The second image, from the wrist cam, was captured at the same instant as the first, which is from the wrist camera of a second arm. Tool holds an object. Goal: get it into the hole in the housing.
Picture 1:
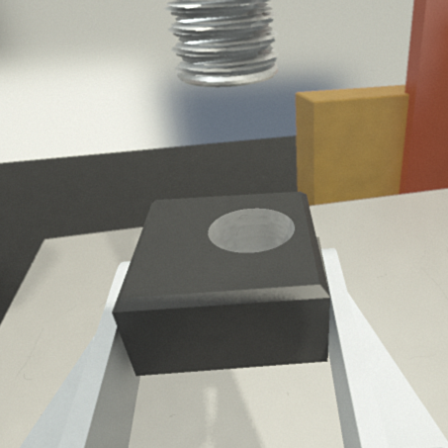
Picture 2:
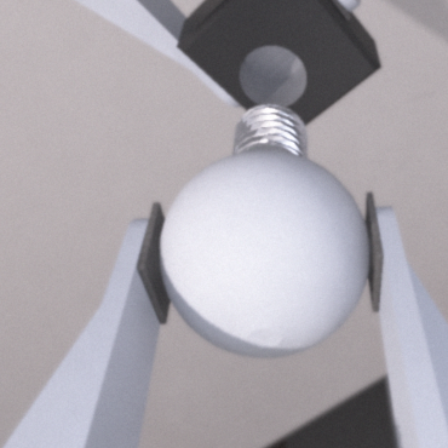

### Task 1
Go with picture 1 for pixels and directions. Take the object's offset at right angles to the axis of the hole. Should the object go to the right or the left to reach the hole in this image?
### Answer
The right
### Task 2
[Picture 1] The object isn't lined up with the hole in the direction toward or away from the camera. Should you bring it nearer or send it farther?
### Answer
Farther
